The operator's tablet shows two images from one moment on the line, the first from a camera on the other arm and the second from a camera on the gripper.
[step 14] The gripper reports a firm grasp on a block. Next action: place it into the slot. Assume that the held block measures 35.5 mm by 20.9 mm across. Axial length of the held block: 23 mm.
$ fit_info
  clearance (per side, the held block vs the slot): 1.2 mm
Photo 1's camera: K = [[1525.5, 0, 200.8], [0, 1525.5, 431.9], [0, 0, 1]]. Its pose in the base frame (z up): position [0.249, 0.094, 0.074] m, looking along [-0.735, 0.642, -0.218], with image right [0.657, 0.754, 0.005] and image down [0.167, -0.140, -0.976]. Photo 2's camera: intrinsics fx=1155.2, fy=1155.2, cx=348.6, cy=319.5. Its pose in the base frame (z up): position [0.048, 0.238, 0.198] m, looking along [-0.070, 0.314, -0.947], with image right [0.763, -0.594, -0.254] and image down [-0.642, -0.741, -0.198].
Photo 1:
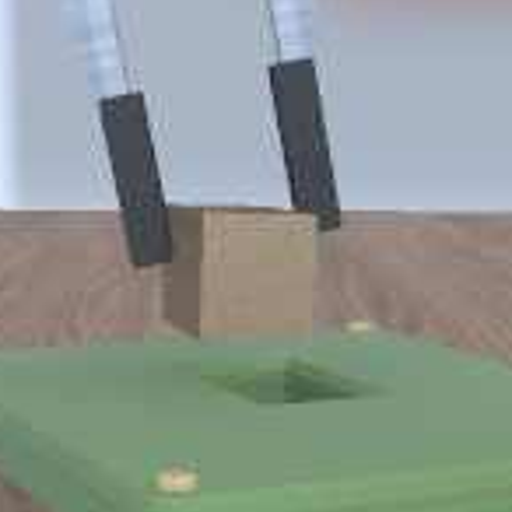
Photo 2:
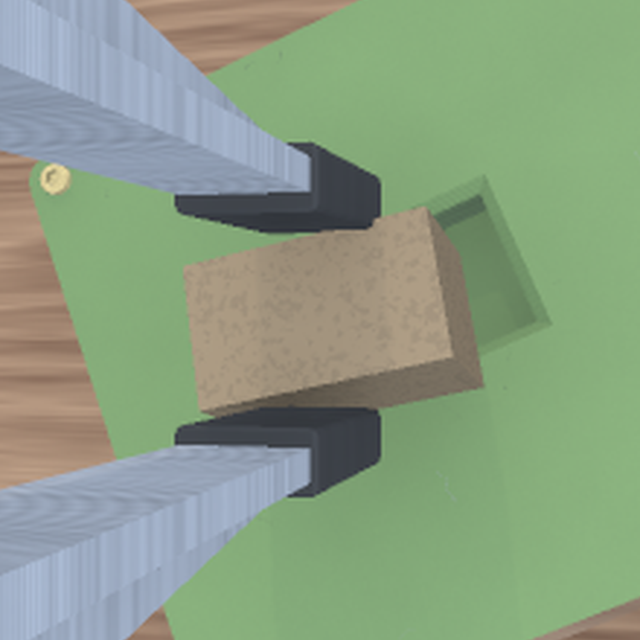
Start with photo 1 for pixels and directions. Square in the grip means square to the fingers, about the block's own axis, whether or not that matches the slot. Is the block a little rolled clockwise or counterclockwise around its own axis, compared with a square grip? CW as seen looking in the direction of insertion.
Counterclockwise
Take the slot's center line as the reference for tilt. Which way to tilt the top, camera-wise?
Toward the camera.
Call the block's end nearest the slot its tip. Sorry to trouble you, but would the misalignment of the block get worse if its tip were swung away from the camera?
No
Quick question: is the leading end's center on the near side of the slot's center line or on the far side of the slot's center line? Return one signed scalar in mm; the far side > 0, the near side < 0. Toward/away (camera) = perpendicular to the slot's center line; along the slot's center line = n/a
+3.3
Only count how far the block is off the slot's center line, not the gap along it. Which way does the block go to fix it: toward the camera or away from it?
Toward the camera, 3.3 mm.
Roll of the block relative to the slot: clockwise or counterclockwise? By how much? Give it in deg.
12 degrees clockwise
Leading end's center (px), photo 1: (233, 329)
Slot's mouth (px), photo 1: (278, 380)
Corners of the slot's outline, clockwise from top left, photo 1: (182, 368), (286, 360), (381, 393), (269, 403)
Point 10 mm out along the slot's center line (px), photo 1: (279, 328)
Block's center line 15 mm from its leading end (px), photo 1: (235, 251)
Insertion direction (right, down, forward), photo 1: [0.00, 0.98, 0.22]
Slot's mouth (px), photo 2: (398, 301)
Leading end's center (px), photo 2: (359, 344)
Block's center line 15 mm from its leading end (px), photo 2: (329, 322)
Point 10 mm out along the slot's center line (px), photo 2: (384, 287)
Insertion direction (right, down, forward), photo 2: [0.25, 0.20, 0.95]
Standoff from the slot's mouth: 9.2 mm
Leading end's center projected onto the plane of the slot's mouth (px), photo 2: (373, 354)
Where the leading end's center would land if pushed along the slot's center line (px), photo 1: (232, 376)
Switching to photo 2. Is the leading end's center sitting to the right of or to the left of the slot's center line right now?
Left
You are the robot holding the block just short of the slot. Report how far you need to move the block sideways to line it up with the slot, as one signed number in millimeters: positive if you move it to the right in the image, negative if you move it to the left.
+4.2 mm
